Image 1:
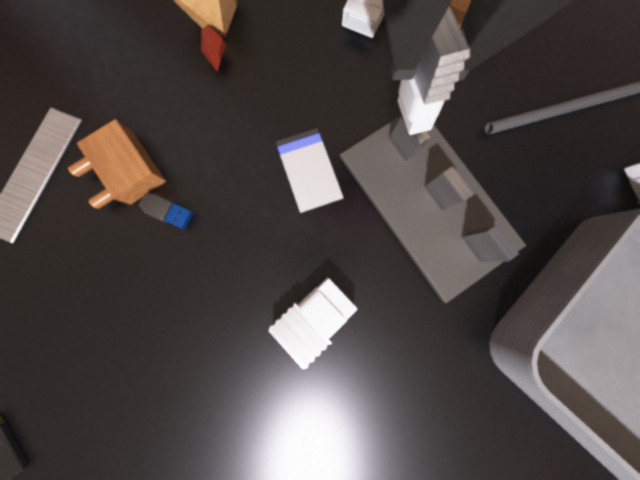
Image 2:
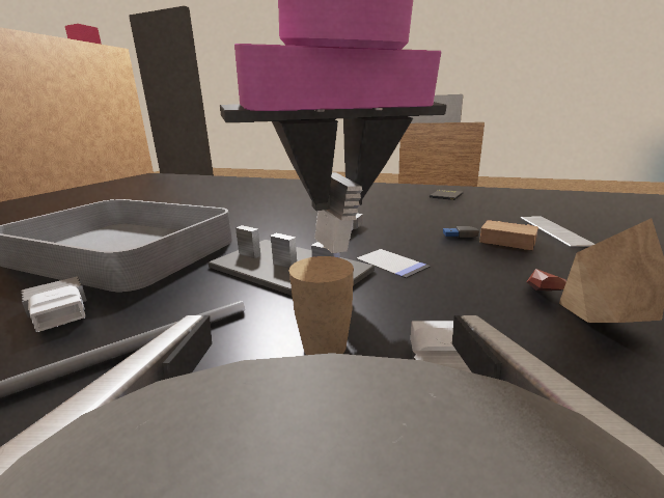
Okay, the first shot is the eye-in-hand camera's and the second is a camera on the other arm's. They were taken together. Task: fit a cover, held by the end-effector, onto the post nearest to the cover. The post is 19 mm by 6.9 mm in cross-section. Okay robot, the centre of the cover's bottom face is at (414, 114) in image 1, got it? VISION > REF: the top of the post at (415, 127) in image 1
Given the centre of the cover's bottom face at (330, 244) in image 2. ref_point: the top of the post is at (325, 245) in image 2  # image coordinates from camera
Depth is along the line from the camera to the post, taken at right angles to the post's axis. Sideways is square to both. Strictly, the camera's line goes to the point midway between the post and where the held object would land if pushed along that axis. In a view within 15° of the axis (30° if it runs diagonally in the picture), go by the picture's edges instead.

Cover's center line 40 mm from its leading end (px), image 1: (438, 39)
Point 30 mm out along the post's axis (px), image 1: (443, 88)
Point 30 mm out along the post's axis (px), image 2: (323, 203)
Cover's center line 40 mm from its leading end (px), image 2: (340, 187)
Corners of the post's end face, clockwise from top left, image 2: (311, 245), (317, 242), (339, 246), (333, 250)
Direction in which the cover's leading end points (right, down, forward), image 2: [-0.16, 0.89, 0.42]
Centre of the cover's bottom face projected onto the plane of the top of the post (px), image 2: (330, 248)
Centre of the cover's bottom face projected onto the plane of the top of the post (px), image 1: (412, 117)

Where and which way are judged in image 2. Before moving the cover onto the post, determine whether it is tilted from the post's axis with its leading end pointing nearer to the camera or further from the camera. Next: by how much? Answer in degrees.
Further, 5°

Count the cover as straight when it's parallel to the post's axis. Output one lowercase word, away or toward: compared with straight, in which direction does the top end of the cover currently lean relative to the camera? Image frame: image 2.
toward

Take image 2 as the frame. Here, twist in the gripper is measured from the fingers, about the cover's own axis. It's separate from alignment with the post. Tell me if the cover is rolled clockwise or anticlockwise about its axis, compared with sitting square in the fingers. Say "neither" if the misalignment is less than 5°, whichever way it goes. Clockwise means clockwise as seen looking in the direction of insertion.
Anticlockwise

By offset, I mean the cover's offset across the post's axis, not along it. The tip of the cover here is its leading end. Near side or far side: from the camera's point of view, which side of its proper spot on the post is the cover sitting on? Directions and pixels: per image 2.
Near side

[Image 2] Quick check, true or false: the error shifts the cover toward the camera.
True

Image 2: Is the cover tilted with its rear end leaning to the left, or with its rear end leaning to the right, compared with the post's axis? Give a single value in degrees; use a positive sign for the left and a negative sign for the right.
-10

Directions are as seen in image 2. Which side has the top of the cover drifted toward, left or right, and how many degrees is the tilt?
Right, 10°

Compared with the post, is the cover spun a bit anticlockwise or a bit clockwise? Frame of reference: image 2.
clockwise

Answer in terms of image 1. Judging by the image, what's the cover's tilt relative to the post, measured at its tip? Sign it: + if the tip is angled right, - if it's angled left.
11°

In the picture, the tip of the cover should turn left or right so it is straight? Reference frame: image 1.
left
